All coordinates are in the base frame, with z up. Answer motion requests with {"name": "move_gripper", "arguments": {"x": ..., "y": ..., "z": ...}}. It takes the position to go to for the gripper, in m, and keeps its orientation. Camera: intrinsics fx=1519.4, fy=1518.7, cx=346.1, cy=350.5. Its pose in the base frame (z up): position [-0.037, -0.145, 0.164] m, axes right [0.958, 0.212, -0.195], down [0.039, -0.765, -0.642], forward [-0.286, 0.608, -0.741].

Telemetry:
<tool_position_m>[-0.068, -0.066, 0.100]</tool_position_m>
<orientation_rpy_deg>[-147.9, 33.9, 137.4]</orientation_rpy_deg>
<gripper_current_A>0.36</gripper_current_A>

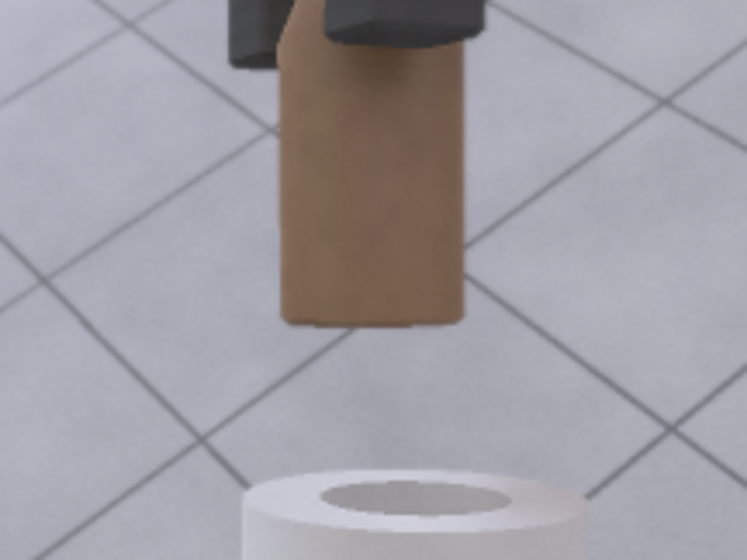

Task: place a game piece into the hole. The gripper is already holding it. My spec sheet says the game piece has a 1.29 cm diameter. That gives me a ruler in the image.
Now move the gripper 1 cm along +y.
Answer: {"name": "move_gripper", "arguments": {"x": -0.068, "y": -0.056, "z": 0.100}}
